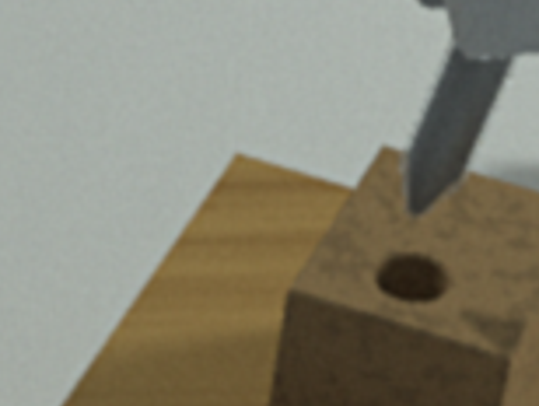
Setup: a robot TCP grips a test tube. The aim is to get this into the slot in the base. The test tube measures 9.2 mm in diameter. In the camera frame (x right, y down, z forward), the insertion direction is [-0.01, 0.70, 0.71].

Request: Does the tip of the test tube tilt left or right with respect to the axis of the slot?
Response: Left

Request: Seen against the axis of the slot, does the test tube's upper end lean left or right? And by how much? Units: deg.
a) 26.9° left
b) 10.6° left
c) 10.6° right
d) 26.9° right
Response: c

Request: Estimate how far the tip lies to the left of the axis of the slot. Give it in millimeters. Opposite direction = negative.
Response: 1.4

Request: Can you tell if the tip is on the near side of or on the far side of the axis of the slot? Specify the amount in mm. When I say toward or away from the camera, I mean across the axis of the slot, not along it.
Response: 0.6 mm to the near side

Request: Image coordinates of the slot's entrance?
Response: x=411, y=276

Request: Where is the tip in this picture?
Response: x=412, y=214

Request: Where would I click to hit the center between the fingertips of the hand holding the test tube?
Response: x=490, y=23

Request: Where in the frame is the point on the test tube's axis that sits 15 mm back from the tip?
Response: x=451, y=127

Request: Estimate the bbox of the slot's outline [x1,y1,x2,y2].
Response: [374, 253, 449, 300]

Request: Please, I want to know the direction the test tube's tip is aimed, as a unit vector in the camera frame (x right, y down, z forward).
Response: [-0.19, 0.67, 0.72]

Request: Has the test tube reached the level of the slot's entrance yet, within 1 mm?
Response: No

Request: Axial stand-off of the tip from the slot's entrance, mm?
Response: 10.8 mm

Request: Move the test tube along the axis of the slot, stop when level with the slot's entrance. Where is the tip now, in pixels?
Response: x=401, y=278
